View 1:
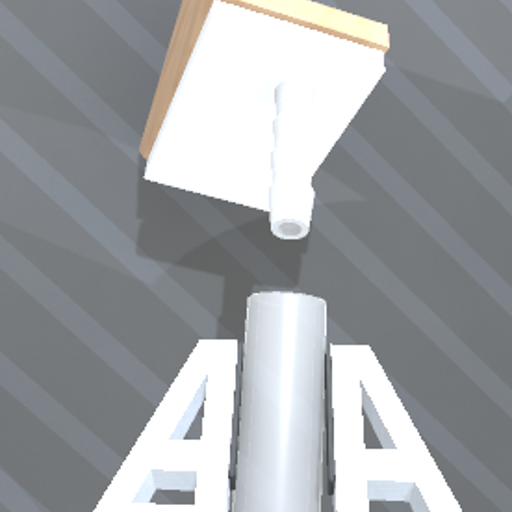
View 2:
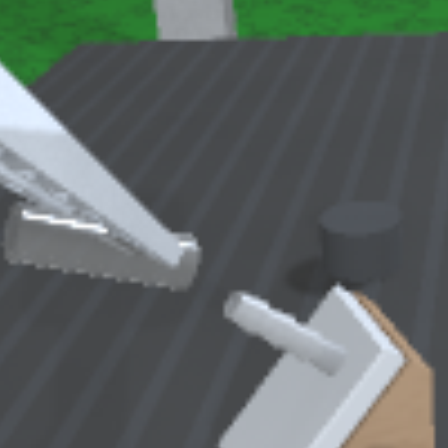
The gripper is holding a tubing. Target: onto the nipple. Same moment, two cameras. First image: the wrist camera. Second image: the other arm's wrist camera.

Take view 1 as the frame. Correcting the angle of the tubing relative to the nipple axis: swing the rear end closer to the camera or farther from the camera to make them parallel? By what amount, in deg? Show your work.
If it were straight, the tubing would be seen about 62° from end-on
It's seen about 79° from end-on
Its rear end leans 79 - 62 = 17° farther from the camera, so its leading end points closer to the camera
Answer: Closer, 17°

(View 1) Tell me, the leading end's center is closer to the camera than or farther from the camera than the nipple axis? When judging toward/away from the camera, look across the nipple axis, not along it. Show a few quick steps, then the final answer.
View 1: leading end at (287, 299), nipple at (289, 229)
View 2: leading end at (187, 263), nipple at (232, 303)
Let g be the gap along the axis, d the offset away from view 1's camera, and s the offset to the right in view 1
s ≈ 0.0 mm
In view 1 it looks 9.5 mm out along the axis: 0.84 g + 0.55 d = 9.5
In view 2 it looks -2.7 mm across the axis (down is positive): 1.0 d - 0.09 s = -2.7
Solving: g = 13.1 mm, d = -2.7 mm
Answer: Closer

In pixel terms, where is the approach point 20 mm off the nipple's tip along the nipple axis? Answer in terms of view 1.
(285, 356)

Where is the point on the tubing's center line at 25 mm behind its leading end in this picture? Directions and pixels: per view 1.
(276, 508)

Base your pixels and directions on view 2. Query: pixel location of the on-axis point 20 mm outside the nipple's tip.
(153, 259)

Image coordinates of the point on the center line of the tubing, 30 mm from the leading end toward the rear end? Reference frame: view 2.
(42, 236)

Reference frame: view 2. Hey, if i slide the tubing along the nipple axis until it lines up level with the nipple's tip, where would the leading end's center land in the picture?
(238, 291)

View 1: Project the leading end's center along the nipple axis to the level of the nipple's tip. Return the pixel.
(290, 219)

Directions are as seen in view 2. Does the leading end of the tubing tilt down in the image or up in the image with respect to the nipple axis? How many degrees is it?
Up, 17°
